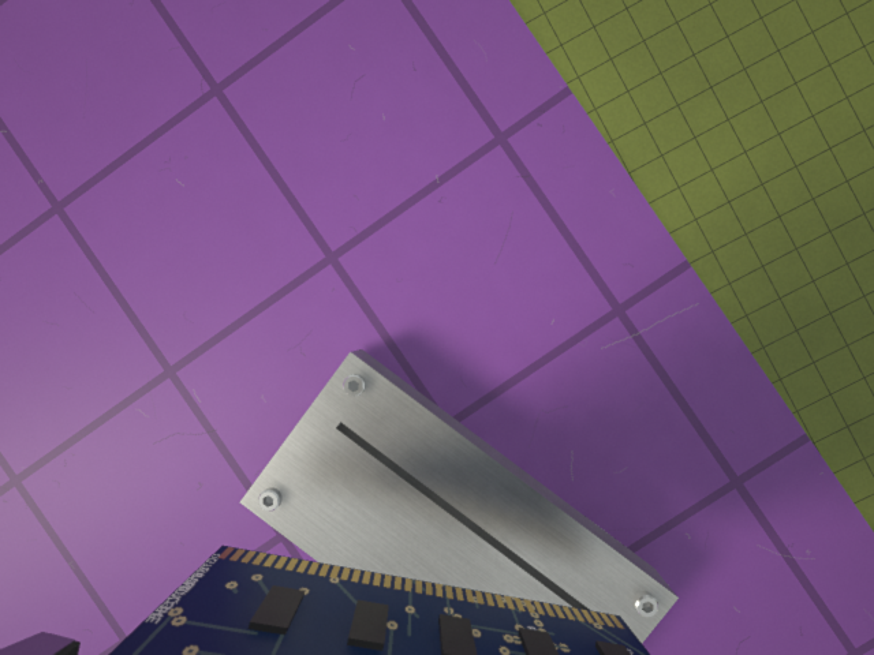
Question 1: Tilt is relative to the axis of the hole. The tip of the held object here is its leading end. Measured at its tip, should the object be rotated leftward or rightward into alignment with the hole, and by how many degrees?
Rightward, 7°
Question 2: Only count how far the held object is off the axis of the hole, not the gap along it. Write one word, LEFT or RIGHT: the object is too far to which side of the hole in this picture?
LEFT
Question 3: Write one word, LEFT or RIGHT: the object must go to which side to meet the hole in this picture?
RIGHT
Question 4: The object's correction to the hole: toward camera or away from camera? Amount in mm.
Toward camera, 4.1 mm.
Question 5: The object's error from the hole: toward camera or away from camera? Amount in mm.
Away from camera, 4.1 mm.
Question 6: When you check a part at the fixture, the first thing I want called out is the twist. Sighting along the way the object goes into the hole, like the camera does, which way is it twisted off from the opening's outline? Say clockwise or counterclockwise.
counterclockwise
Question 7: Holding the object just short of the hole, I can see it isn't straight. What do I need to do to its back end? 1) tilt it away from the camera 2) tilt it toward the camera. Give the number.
1
